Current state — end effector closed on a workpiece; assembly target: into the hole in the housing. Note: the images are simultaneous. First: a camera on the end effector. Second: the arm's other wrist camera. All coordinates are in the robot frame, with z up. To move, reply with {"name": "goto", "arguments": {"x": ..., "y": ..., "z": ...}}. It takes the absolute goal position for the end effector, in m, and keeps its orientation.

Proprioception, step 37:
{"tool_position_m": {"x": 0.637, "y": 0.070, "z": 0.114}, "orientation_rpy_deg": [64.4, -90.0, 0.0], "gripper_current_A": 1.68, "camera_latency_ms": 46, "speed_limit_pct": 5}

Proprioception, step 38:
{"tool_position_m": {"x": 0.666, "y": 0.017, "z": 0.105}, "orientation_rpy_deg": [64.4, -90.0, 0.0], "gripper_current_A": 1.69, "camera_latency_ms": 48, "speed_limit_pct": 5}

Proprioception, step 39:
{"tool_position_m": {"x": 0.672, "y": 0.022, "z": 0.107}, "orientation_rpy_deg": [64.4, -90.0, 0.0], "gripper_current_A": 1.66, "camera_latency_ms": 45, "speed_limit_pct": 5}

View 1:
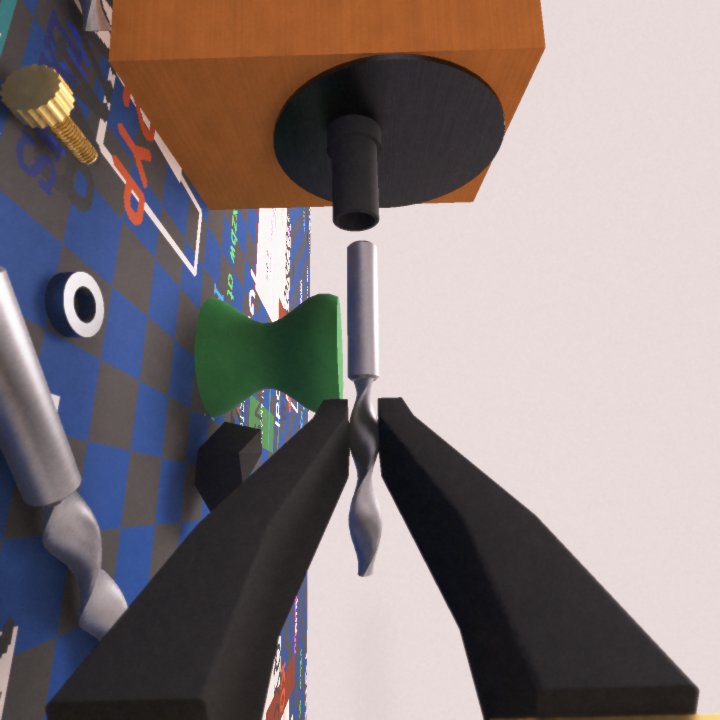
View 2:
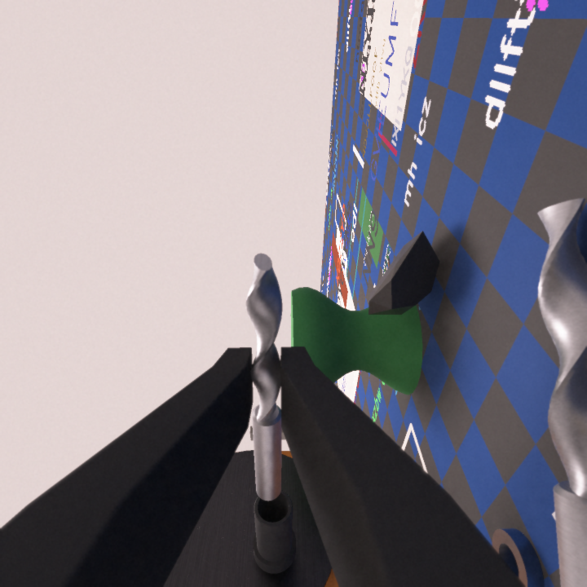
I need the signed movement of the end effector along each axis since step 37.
{"x": 0.035, "y": -0.048, "z": -0.007}
